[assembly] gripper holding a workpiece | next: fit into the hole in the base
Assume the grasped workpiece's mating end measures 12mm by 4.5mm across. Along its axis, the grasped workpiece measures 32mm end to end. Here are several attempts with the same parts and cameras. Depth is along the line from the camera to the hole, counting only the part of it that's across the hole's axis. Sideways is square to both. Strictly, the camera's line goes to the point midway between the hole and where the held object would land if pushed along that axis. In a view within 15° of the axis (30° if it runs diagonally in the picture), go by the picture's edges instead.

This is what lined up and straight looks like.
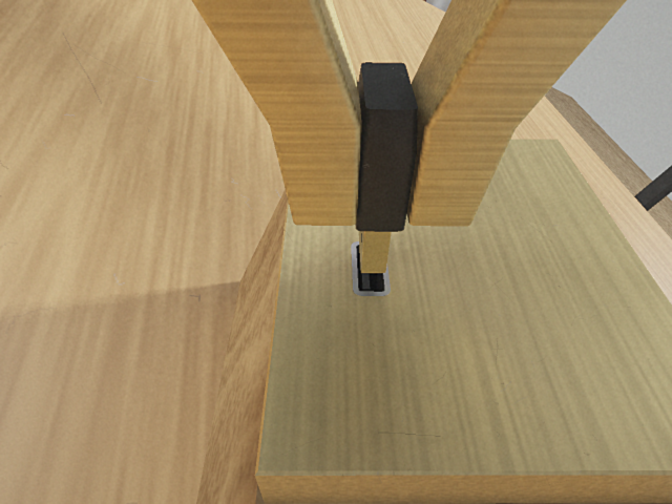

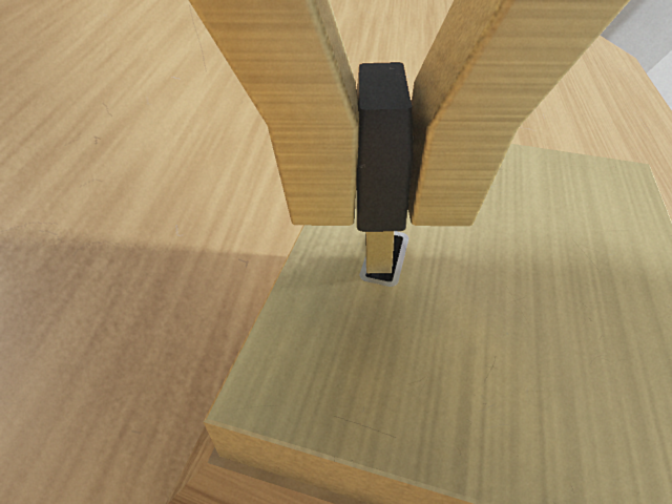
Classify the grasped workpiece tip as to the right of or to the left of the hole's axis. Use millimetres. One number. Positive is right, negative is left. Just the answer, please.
-2

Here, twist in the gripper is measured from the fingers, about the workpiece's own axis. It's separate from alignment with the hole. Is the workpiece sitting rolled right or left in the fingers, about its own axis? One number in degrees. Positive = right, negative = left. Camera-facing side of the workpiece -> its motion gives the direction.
-2

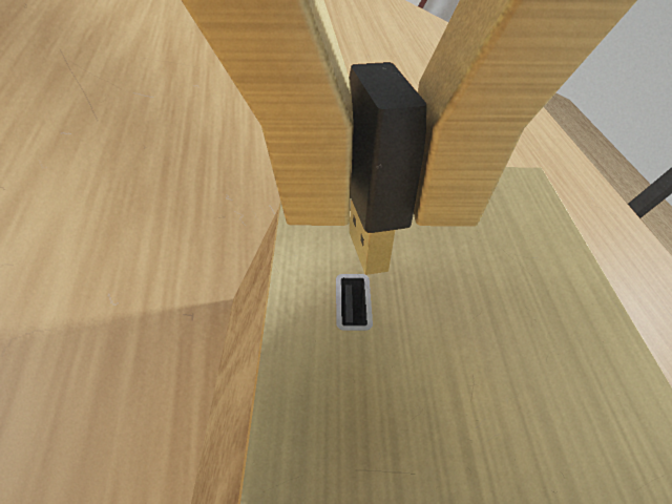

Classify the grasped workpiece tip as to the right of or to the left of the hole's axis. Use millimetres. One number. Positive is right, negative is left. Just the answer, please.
2

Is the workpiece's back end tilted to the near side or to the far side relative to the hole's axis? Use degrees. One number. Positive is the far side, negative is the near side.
1

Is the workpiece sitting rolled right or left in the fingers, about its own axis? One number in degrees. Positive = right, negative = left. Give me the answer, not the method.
13

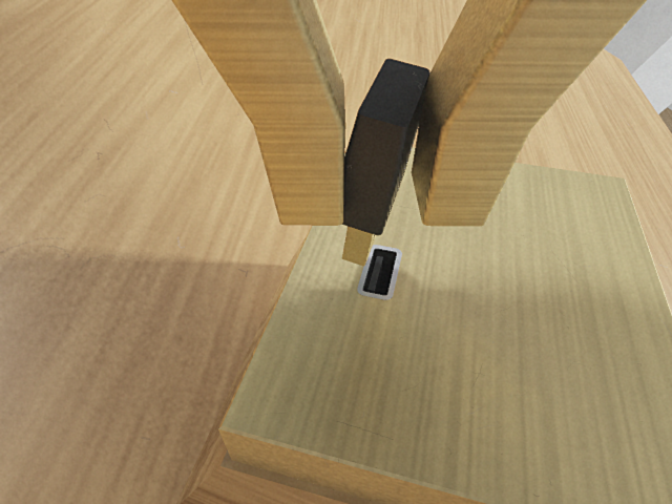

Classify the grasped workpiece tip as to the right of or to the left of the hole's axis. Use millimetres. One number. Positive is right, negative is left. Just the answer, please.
-4

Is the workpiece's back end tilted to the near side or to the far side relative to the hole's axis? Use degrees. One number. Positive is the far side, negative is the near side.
-7

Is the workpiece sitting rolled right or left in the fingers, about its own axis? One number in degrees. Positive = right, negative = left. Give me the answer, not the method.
-19

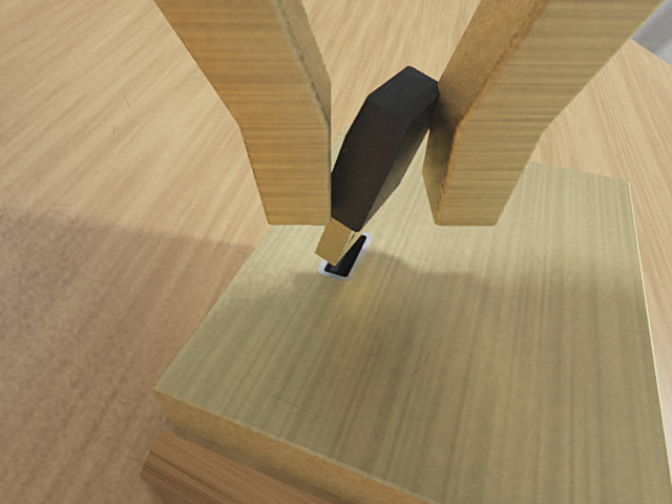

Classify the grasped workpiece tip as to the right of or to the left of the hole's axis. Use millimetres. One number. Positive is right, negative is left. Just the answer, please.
-1

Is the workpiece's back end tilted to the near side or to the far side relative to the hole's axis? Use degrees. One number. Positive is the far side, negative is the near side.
-4

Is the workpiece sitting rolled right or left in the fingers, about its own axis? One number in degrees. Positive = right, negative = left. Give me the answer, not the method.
-31

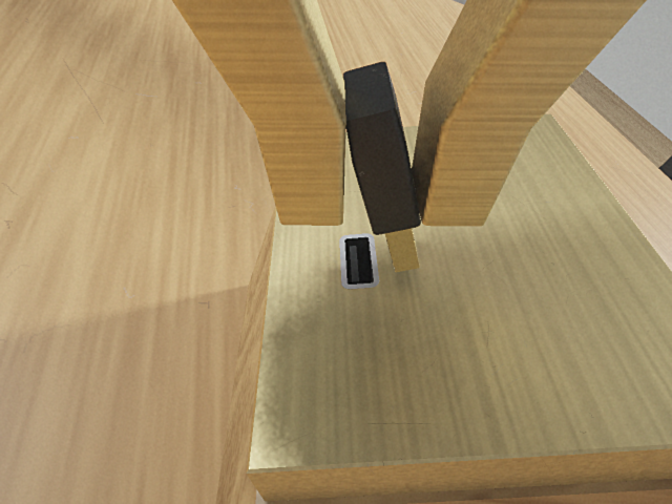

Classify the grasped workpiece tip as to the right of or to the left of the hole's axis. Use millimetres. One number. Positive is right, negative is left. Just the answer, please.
9

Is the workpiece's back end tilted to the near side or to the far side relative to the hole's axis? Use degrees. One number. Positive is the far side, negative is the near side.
-1

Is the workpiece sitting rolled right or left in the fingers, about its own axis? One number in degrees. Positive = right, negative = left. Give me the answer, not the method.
0

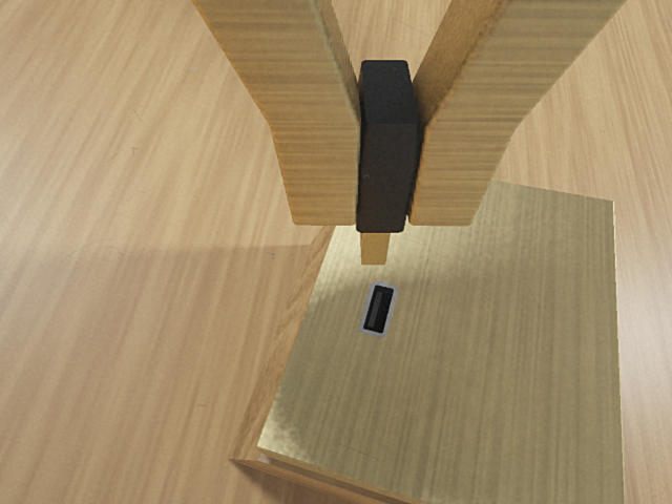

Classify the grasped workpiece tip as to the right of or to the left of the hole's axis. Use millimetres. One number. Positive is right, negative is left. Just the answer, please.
-2

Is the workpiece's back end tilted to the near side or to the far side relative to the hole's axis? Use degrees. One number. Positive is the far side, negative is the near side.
5

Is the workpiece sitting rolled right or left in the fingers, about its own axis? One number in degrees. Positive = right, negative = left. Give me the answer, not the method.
0

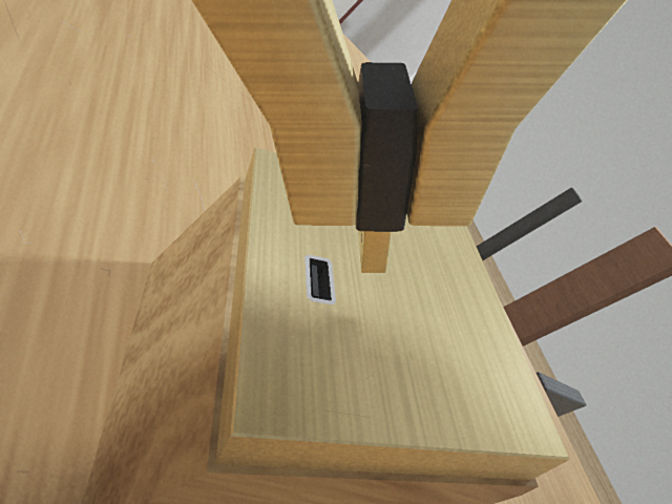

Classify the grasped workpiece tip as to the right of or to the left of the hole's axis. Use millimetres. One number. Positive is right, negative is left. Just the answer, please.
6

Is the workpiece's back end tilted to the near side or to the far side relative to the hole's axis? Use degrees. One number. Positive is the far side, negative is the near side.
-10

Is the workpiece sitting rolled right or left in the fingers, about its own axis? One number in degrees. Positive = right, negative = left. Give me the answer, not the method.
0
